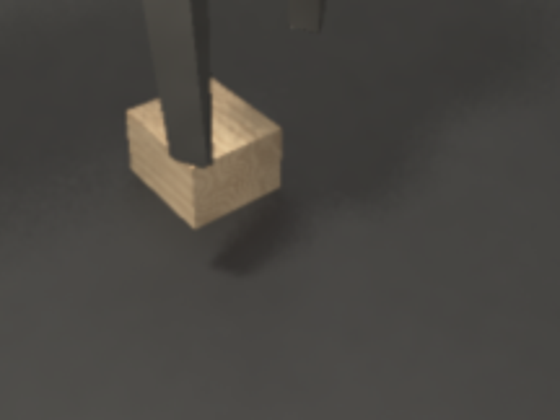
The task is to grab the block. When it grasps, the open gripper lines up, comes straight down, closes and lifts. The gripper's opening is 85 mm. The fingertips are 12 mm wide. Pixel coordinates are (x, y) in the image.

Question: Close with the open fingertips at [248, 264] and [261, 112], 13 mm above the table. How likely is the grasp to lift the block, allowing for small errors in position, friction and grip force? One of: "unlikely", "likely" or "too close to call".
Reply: unlikely
